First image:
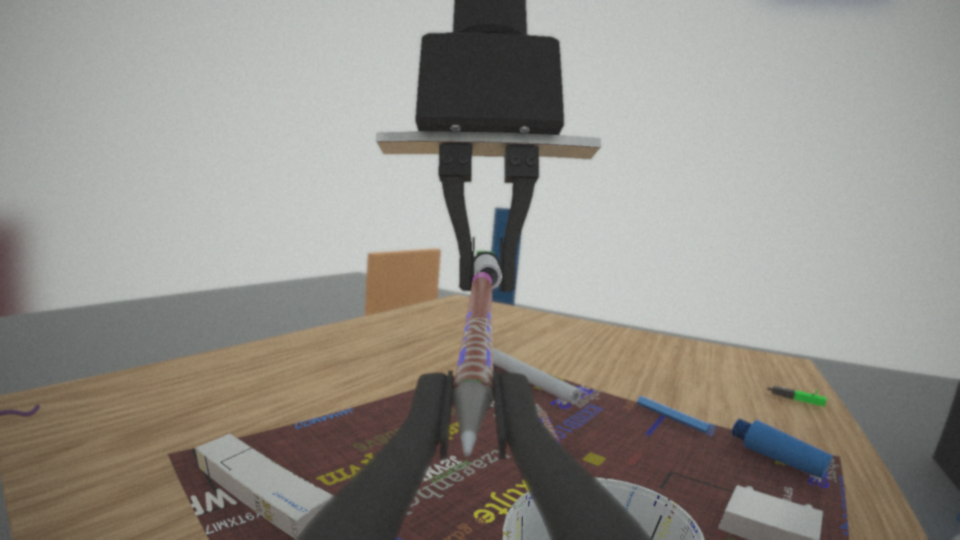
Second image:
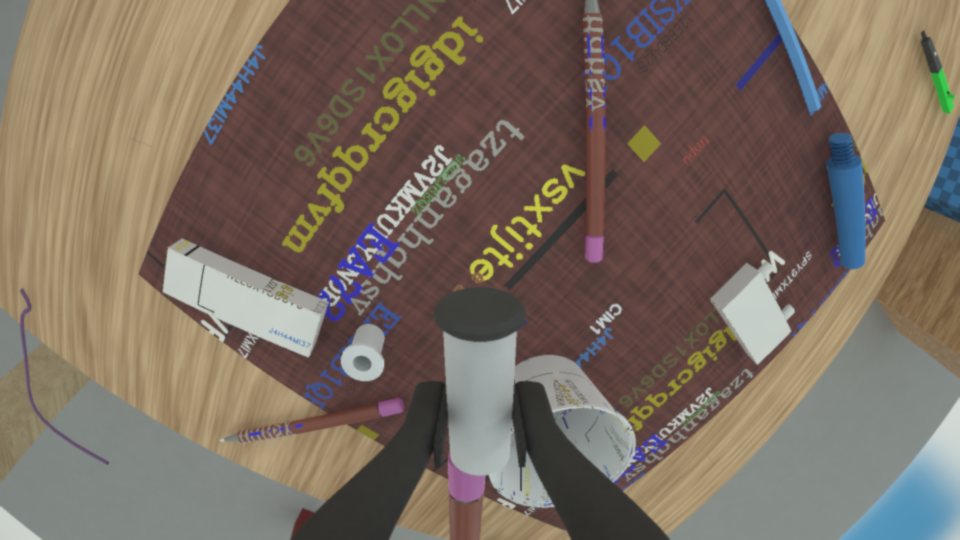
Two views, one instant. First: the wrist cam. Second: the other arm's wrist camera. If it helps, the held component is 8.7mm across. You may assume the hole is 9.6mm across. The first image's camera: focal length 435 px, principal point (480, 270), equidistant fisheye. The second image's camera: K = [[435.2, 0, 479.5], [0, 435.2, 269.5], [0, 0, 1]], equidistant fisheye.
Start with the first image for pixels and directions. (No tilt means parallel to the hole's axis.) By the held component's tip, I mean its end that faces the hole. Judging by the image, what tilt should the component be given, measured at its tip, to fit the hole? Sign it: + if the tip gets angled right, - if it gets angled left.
-2.2°
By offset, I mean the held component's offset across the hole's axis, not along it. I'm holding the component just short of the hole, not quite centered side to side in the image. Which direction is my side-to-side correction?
Rightward.
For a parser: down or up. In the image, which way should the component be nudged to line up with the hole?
up
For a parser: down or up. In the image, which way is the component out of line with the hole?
down
